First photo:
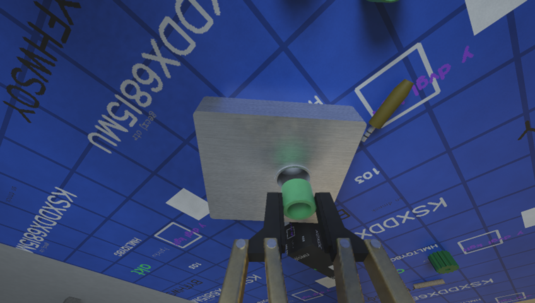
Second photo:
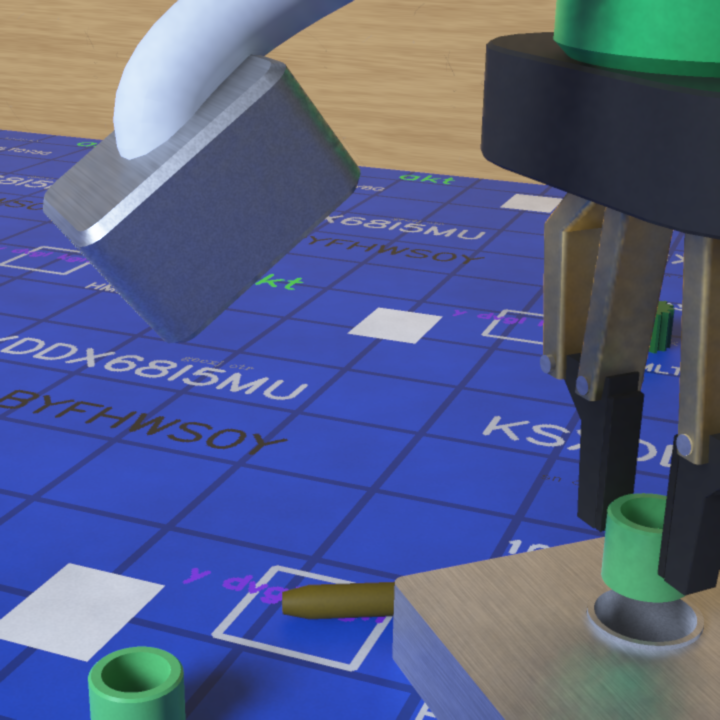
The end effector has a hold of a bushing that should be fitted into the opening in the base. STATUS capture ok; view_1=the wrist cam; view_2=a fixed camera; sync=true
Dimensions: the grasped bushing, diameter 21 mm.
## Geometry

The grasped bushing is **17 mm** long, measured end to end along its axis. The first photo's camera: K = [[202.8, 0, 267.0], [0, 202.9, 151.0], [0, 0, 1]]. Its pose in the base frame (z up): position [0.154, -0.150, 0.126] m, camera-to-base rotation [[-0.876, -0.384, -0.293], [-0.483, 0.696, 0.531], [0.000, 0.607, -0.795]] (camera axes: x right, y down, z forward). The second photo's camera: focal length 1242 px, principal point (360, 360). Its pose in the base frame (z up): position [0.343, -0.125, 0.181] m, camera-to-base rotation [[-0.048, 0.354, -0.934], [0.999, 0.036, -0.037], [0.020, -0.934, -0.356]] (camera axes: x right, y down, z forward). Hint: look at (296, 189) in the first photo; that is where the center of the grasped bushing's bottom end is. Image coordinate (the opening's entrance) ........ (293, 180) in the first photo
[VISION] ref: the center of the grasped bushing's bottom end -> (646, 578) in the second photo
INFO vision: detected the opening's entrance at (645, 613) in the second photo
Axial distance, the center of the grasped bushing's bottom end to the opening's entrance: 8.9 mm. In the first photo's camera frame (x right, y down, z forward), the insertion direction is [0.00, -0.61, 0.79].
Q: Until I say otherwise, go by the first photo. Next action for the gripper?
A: It's lined up and straight, so guide it straight in.
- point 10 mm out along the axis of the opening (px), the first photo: (295, 190)
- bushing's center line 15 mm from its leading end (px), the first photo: (298, 207)
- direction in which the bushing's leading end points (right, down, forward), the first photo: [0.00, -0.61, 0.79]
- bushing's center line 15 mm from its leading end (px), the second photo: (653, 521)
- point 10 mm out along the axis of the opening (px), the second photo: (649, 576)
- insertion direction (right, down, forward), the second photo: [-0.02, 0.93, 0.36]
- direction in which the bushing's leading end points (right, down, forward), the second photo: [-0.02, 0.93, 0.36]
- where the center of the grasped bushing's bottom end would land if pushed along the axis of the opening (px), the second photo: (642, 611)
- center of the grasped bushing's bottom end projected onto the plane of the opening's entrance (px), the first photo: (294, 180)
